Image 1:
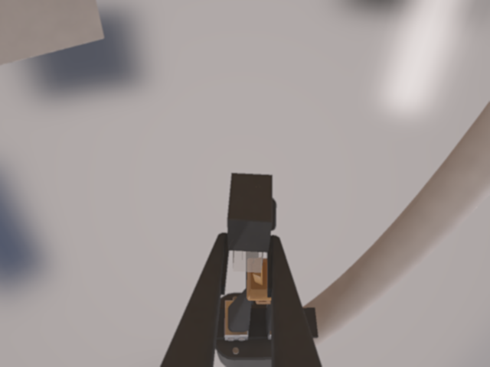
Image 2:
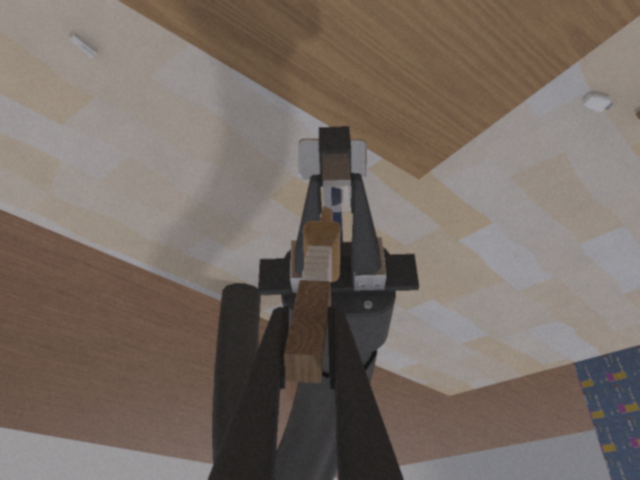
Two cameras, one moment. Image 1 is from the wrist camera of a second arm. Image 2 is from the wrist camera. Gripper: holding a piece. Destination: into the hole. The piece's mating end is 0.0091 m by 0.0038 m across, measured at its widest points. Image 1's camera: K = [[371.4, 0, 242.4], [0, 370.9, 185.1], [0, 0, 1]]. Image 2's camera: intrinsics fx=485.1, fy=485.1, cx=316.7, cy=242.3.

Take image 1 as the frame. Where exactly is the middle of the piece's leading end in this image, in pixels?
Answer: (256, 266)

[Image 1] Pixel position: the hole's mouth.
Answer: (248, 253)

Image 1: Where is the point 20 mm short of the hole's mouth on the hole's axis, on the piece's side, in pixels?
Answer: (247, 274)

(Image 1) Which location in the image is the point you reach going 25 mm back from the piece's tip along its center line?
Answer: (259, 278)

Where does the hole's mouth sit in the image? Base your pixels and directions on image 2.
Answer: (337, 196)

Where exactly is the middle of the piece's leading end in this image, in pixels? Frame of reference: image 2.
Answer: (327, 215)

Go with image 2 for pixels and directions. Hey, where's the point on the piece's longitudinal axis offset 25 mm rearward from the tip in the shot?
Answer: (322, 248)

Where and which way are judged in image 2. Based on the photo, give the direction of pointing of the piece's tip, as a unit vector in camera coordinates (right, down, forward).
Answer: [0.09, -0.50, 0.86]

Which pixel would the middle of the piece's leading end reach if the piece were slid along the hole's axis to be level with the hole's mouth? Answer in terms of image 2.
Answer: (327, 196)

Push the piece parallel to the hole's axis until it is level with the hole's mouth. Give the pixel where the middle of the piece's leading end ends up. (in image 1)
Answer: (258, 253)

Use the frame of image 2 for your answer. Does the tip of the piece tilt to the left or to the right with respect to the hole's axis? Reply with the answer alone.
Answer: Right

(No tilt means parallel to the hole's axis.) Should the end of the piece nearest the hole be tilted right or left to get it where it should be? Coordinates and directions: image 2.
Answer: left

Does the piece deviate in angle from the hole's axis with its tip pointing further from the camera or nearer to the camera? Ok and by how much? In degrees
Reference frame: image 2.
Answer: Further, 13 degrees
